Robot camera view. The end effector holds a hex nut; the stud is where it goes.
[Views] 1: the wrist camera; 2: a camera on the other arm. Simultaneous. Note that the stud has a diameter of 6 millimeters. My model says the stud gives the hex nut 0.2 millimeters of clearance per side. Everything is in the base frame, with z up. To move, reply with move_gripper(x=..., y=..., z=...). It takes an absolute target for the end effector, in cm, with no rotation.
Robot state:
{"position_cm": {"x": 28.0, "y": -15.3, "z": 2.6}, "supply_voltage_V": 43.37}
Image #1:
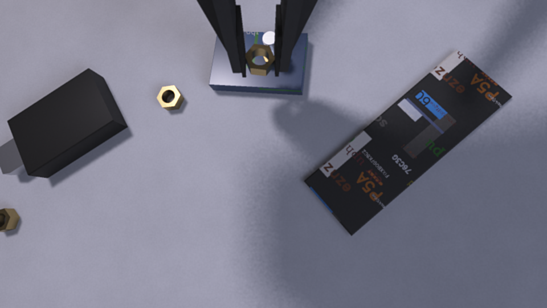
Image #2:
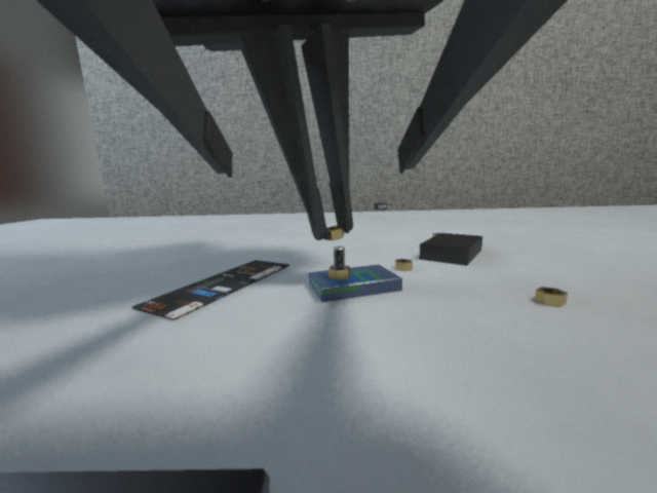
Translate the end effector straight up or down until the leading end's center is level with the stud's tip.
move_gripper(x=28.0, y=-15.3, z=2.4)

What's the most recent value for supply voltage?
43.37 V
